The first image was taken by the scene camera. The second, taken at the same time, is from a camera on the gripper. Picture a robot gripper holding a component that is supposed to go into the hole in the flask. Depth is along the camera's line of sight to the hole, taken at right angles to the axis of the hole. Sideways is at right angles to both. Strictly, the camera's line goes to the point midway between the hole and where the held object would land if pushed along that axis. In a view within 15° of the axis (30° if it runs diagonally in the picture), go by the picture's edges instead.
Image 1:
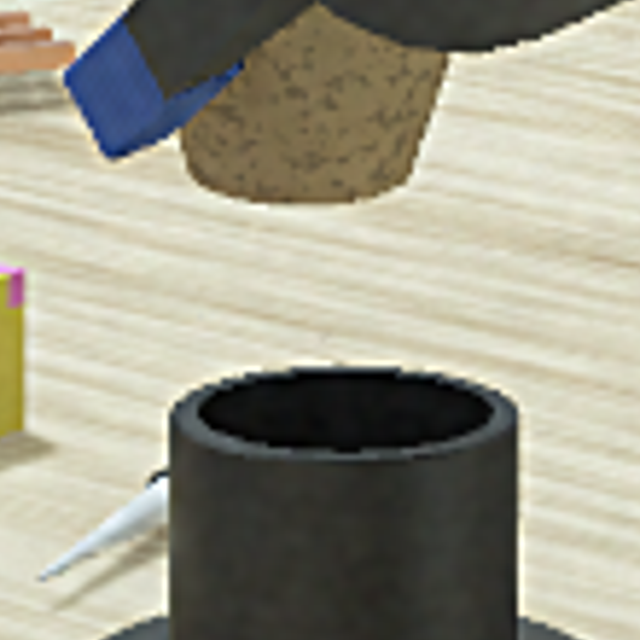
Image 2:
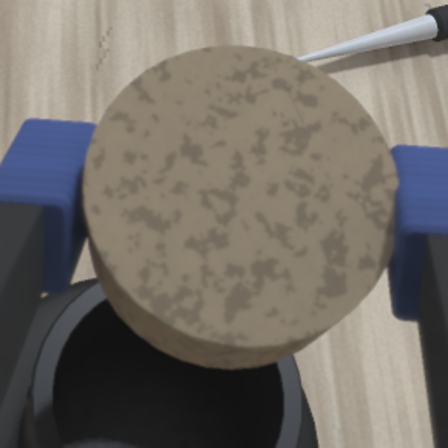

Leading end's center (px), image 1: [299, 168]
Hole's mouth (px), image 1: [344, 410]
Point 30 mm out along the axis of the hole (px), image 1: [348, 113]
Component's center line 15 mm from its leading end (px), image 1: [302, 22]
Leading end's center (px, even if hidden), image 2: [212, 263]
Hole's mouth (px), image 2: [170, 393]
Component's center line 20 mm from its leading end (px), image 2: [239, 198]
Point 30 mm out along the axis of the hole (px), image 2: [219, 303]
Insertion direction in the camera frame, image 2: [-0.22, 0.57, 0.79]
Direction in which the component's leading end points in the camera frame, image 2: [-0.16, 0.50, 0.85]
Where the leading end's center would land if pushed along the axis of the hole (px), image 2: [176, 335]
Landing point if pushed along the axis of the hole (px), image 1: [298, 394]

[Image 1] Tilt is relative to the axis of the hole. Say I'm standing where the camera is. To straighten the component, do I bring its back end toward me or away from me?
Away

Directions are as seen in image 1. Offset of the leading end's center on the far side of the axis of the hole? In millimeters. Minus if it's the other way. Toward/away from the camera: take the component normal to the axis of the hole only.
+6

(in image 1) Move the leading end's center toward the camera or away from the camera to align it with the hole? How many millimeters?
Toward, 6 mm
